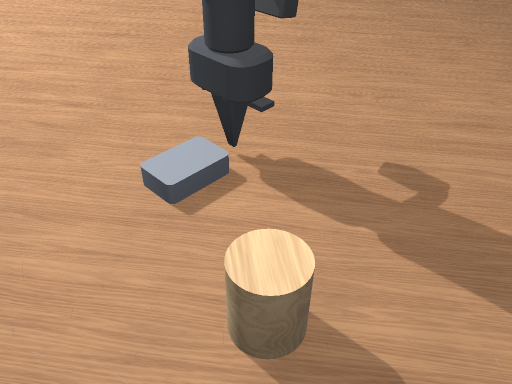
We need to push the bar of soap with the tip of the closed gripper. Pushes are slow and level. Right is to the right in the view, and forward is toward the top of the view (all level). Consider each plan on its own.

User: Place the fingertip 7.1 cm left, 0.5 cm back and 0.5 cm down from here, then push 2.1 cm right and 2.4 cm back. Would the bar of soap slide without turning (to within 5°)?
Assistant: No

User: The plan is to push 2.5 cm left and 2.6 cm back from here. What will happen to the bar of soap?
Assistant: It slides along with almost no turn.

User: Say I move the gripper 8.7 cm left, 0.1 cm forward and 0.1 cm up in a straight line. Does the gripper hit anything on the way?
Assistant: Yes

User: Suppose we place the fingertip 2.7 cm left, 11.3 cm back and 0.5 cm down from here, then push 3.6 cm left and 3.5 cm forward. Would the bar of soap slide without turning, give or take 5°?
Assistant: No

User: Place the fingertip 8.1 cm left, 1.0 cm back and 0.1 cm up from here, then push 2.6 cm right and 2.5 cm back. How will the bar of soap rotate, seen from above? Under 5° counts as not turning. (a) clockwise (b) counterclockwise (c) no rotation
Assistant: c

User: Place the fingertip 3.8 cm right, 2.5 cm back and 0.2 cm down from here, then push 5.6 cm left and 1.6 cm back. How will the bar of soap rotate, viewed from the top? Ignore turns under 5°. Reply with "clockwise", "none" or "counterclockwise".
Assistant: none

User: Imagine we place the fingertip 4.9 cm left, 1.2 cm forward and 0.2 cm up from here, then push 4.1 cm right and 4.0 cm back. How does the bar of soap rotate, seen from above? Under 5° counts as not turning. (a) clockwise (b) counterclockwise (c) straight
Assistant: a

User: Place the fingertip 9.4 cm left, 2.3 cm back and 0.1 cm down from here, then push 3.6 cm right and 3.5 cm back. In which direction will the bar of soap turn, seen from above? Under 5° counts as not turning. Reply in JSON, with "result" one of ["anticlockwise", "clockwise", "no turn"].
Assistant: {"result": "anticlockwise"}

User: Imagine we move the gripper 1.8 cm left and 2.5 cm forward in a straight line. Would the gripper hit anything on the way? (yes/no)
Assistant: no

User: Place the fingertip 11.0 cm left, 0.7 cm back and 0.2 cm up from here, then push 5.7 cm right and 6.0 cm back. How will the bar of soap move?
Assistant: It slides, and turns counterclockwise by about 40° (seen from above).

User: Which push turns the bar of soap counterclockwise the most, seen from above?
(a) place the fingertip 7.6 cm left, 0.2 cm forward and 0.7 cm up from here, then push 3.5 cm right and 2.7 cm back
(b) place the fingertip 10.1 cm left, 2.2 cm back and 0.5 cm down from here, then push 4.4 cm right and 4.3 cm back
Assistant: (b)

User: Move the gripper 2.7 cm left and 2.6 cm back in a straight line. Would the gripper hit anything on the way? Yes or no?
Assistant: Yes

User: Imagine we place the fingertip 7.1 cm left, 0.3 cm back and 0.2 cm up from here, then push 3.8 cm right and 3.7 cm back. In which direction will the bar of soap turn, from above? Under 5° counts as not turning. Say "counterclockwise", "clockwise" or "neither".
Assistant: clockwise
